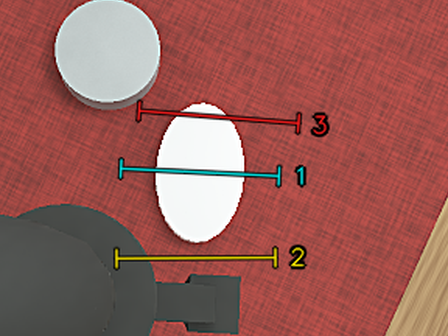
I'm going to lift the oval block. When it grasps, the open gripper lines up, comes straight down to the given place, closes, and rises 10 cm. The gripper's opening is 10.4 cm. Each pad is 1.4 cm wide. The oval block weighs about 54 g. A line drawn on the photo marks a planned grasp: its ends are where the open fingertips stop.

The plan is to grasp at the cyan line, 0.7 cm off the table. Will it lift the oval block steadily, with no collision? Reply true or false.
true
